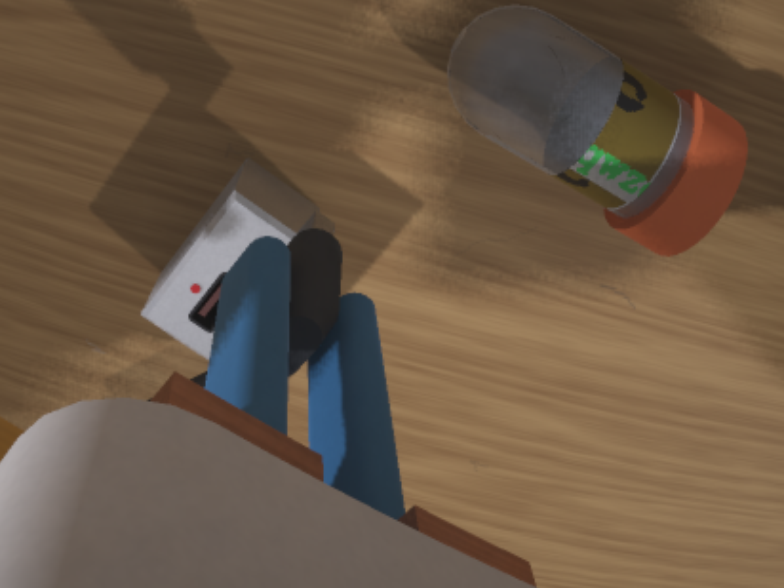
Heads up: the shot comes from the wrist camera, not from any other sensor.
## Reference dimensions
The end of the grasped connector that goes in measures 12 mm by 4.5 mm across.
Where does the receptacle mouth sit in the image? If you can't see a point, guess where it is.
(217, 303)

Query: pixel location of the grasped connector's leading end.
(306, 240)

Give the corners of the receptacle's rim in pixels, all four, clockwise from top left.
(224, 274), (245, 288), (210, 330), (190, 317)

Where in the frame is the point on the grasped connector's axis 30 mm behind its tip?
(294, 317)

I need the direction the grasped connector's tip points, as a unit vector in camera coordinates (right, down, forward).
[0.07, -0.28, 0.96]

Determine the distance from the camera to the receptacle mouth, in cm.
17.8 cm

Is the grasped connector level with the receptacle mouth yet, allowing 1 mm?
no

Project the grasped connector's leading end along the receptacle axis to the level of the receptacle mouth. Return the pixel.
(308, 225)

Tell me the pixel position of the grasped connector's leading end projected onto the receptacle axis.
(211, 320)

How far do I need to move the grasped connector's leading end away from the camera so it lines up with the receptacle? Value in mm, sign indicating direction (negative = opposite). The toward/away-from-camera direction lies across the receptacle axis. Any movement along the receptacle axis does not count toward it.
21.5

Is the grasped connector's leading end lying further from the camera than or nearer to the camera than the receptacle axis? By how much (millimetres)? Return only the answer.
nearer, 21.5 mm

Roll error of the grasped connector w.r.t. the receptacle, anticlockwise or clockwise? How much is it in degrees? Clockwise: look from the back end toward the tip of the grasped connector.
clockwise, 0.4 deg

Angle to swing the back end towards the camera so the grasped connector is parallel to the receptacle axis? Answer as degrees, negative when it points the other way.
0.0
